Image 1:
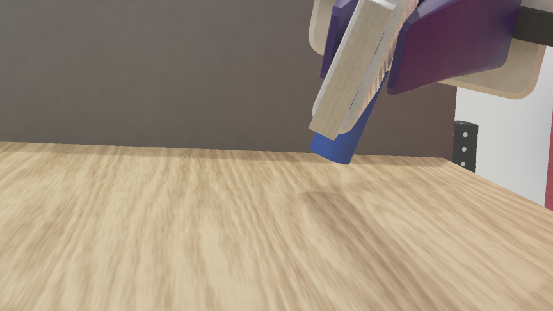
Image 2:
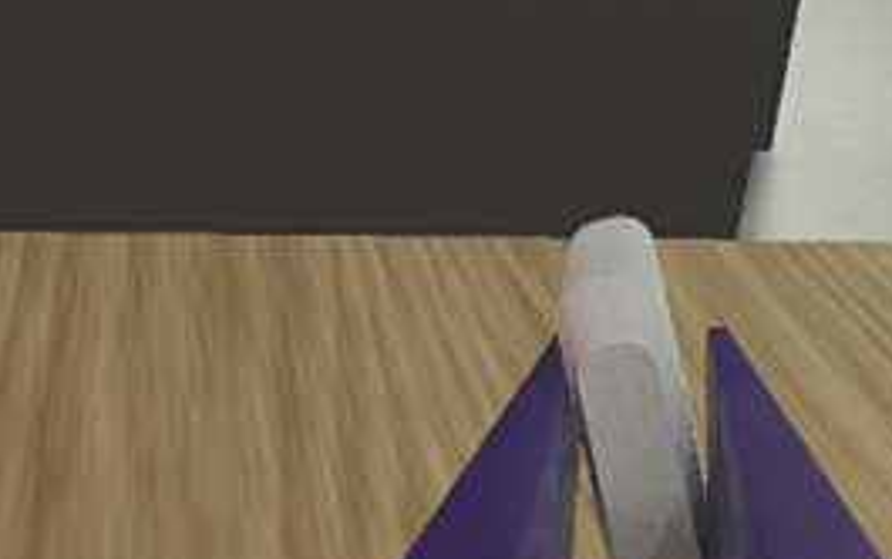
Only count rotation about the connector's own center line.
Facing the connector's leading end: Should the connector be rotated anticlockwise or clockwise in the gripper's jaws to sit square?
anticlockwise

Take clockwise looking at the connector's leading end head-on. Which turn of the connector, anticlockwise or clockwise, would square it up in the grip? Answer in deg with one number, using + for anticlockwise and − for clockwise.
13

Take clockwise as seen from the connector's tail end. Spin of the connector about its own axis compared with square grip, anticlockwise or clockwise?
anticlockwise

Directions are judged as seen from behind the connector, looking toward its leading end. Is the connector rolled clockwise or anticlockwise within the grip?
anticlockwise
